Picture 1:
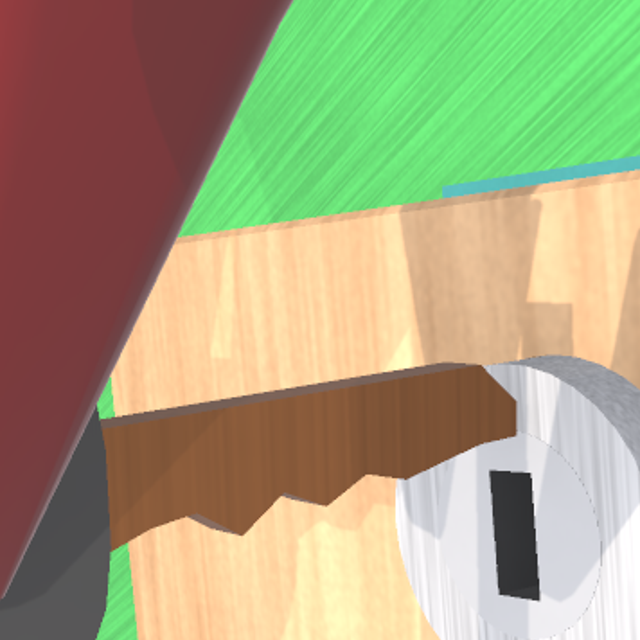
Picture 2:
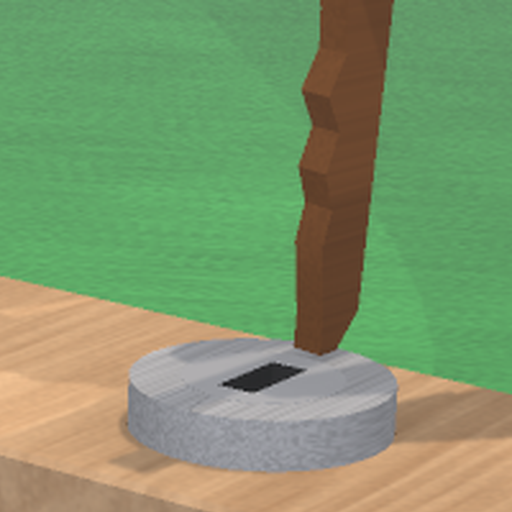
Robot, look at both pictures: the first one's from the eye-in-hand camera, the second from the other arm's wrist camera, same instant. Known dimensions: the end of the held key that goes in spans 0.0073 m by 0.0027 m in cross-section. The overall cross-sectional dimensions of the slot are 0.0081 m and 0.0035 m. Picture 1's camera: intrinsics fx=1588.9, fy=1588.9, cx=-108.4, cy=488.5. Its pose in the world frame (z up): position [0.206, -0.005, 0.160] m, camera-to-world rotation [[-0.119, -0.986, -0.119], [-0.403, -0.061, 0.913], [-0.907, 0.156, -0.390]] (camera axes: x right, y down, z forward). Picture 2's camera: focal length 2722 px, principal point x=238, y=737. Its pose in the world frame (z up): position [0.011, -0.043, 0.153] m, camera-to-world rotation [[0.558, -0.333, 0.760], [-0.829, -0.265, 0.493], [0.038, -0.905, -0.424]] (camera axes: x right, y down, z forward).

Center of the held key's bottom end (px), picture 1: x=498, y=416
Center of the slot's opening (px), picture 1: x=515, y=534
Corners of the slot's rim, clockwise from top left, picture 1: x=489, y=469, x=531, y=472, x=541, y=601, x=498, y=594
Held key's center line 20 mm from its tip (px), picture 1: x=245, y=464
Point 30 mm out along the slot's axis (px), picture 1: x=104, y=626
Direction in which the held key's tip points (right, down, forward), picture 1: [0.88, -0.16, 0.45]
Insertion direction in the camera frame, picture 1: [0.91, -0.16, 0.39]
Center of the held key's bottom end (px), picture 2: x=314, y=348
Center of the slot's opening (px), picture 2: x=263, y=377
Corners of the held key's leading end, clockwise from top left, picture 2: x=293, y=347, x=309, y=341, x=335, y=350, x=319, y=356
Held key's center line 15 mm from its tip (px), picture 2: x=334, y=168
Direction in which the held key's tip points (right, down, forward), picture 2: [-0.09, 0.89, 0.45]
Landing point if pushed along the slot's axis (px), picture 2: x=314, y=356
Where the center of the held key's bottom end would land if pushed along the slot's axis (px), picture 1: x=506, y=414

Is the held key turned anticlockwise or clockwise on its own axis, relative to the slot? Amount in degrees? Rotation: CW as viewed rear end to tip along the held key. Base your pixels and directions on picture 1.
5° clockwise

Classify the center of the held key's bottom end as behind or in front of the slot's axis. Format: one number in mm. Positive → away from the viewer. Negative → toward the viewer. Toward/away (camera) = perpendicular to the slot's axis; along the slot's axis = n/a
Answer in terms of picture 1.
-1.5

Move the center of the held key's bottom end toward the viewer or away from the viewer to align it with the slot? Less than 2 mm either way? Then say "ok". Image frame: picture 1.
ok

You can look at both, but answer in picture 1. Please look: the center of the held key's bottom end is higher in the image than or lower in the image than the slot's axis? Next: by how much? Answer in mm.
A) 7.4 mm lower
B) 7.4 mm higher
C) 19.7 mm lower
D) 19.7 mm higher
B

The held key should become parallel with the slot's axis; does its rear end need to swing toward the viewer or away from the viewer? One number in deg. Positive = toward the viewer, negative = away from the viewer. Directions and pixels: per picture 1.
-3

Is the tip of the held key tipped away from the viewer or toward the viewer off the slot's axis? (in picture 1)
Away

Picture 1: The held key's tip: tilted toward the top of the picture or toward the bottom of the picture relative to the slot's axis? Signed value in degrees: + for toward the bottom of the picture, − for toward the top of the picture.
-1

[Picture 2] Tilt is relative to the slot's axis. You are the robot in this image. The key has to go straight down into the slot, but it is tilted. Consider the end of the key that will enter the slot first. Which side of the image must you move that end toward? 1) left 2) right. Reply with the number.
2

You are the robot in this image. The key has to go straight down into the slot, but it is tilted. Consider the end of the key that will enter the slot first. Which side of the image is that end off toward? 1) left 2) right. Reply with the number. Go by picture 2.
1
